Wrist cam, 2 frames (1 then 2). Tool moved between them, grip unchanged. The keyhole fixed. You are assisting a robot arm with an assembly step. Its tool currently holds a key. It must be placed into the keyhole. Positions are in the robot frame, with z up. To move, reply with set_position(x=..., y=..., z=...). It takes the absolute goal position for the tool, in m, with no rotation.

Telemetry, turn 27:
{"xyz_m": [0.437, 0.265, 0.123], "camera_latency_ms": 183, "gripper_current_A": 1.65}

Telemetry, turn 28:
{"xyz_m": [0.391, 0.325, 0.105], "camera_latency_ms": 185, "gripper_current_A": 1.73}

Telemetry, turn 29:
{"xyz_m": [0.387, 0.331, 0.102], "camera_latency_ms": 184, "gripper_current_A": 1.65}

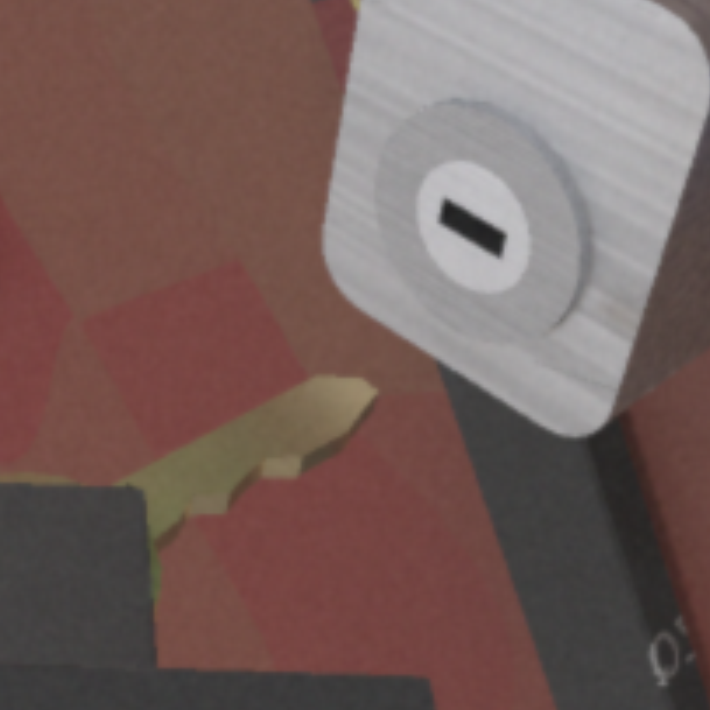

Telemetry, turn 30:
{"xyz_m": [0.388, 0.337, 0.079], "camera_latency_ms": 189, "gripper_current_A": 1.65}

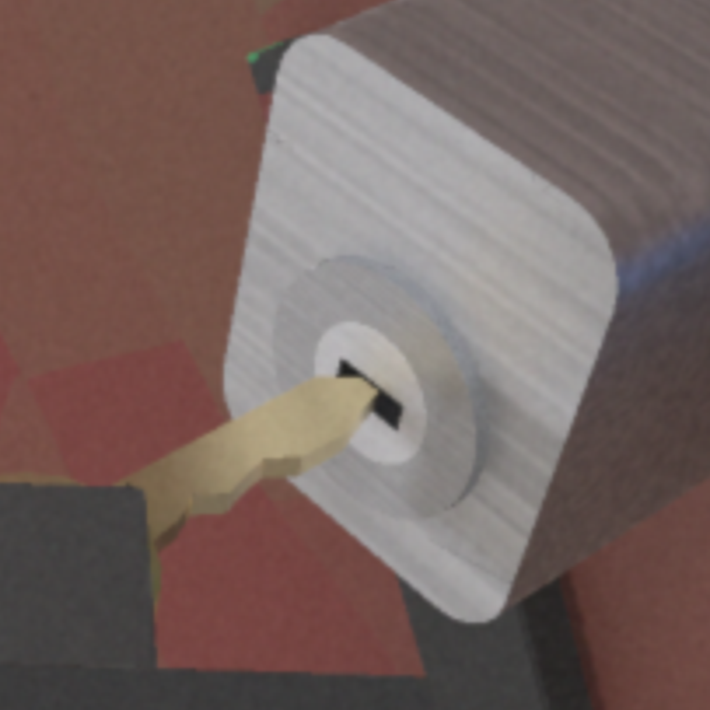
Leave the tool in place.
set_position(x=0.388, y=0.337, z=0.079)
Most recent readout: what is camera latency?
189 ms
